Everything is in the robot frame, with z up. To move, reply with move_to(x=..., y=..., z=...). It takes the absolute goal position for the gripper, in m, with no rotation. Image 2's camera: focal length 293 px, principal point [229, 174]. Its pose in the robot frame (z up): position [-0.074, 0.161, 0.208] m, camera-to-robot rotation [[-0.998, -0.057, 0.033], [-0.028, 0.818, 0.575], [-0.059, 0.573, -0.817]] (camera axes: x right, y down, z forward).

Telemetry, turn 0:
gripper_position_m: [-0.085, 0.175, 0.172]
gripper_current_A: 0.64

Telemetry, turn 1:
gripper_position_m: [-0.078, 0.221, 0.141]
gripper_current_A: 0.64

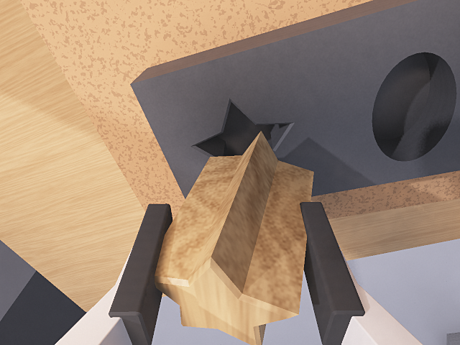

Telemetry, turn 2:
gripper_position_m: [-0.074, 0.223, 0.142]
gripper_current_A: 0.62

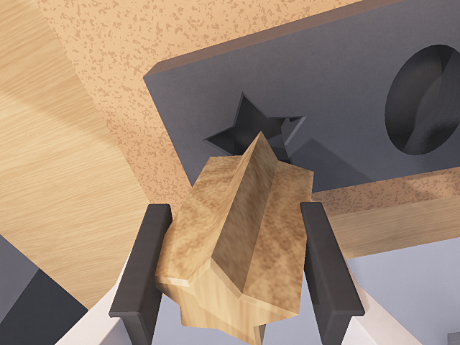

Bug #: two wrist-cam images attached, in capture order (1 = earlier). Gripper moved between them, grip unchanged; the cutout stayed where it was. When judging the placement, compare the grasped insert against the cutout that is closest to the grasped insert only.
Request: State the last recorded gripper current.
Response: 0.62 A
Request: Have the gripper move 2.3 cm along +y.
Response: move_to(x=-0.074, y=0.246, z=0.142)
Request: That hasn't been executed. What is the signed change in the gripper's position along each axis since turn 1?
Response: [0.004, 0.002, 0.001]
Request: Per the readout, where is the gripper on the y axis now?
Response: 0.223 m
